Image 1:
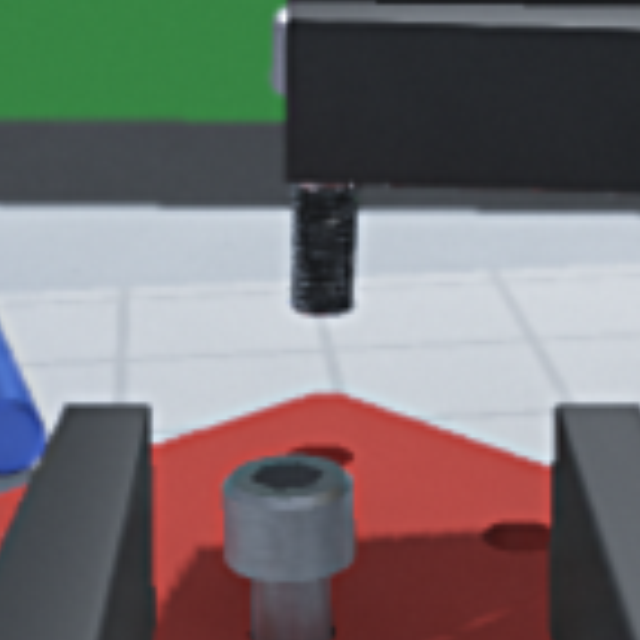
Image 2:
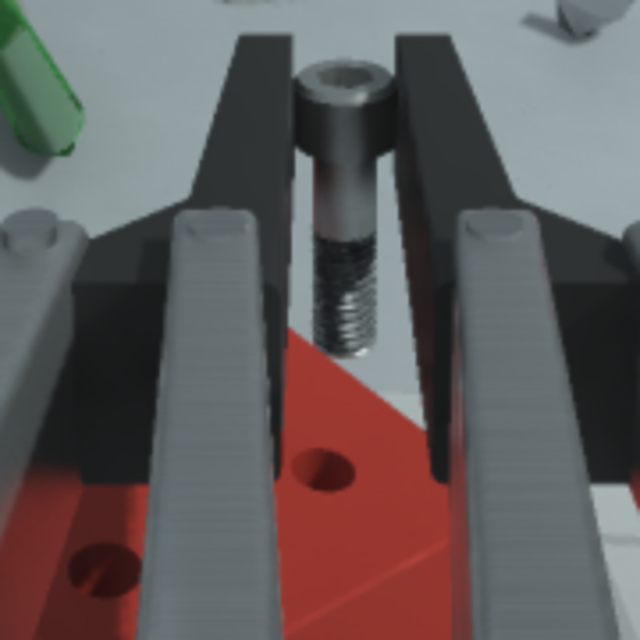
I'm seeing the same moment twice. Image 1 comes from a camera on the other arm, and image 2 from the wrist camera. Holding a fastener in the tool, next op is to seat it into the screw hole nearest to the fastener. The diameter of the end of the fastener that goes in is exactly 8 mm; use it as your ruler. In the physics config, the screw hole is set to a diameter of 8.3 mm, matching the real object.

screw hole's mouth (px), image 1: x=318, y=457
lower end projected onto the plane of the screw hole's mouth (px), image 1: x=326, y=456
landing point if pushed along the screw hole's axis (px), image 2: x=324, y=475
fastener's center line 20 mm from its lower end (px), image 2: x=344, y=191
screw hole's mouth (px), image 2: x=323, y=469
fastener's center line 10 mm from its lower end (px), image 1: x=324, y=224
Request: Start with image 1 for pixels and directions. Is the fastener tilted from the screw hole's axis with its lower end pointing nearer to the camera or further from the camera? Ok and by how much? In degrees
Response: 8 degrees further
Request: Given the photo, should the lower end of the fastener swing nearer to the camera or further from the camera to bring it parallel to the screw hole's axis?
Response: nearer
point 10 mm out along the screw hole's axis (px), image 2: x=333, y=398
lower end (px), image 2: x=343, y=341
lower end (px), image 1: x=323, y=305
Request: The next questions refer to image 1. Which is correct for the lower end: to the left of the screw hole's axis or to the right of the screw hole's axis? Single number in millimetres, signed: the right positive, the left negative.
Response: 1.0
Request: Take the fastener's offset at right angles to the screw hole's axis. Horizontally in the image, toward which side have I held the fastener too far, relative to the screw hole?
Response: The right.
